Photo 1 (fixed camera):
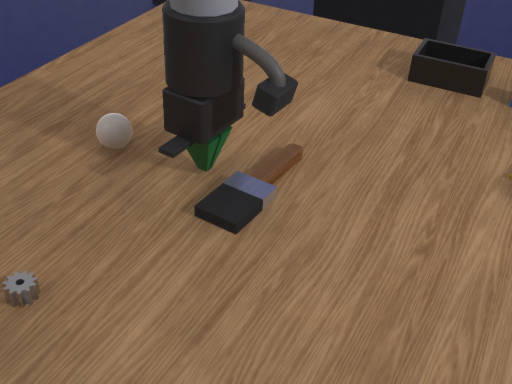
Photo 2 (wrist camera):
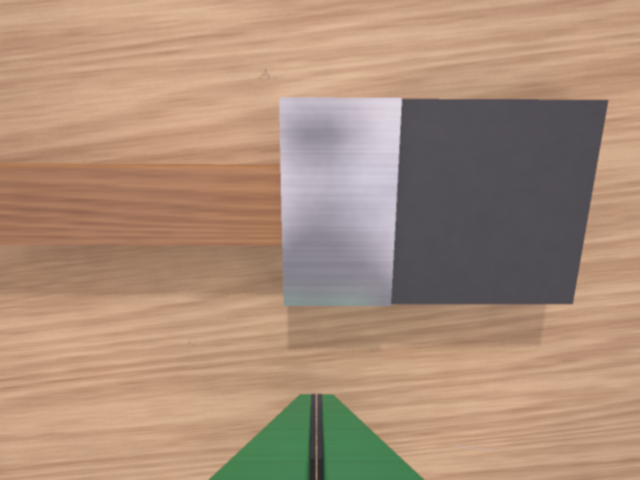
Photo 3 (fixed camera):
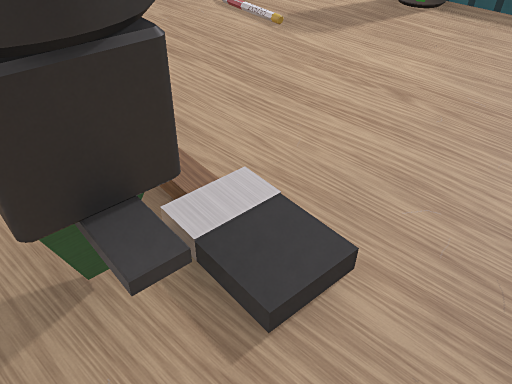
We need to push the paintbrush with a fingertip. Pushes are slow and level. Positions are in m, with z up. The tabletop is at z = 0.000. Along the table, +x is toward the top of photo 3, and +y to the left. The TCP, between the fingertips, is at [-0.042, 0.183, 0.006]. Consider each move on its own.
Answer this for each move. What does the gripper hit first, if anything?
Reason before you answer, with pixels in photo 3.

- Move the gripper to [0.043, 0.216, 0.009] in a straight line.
Path of the gripper's tip: [97, 267] to [78, 142]
Height above the table: 0.006 m to 0.009 m
Nothing is in the way.
Answer: Nothing

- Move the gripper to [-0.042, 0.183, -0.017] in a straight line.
Path of the gripper's tip: [97, 267] to [108, 303]
Height above the table: 0.006 m to -0.017 m
After 0.007 m, a finger hits the table at [113, 273].
Answer: The table
